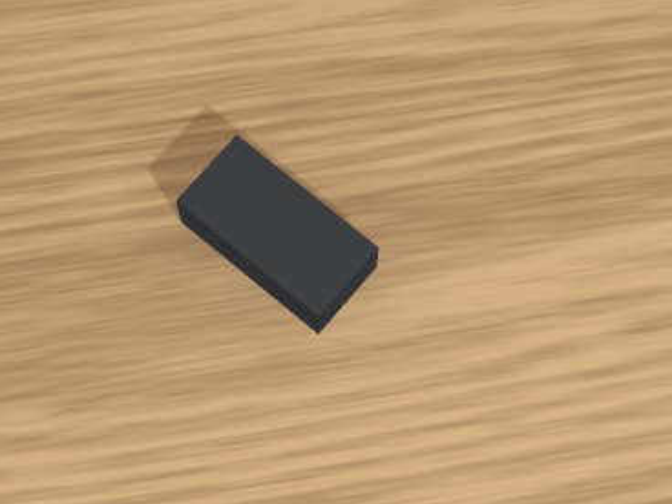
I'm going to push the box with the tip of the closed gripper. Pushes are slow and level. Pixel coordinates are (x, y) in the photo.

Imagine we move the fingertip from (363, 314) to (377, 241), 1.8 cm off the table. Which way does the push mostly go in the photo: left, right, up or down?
up

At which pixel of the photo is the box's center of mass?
(277, 234)

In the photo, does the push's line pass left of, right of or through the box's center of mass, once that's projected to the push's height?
Right of it

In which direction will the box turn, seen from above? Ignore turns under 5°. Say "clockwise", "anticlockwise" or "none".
anticlockwise
